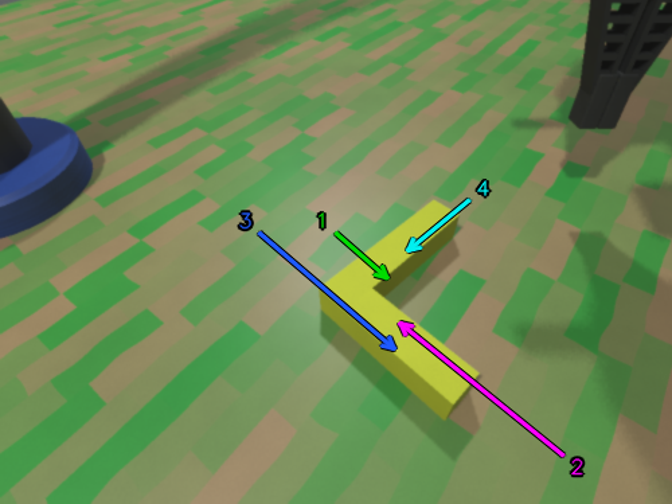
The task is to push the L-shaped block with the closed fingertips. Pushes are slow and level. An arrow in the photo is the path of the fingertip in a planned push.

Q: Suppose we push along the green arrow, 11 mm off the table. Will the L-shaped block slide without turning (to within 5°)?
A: Yes.
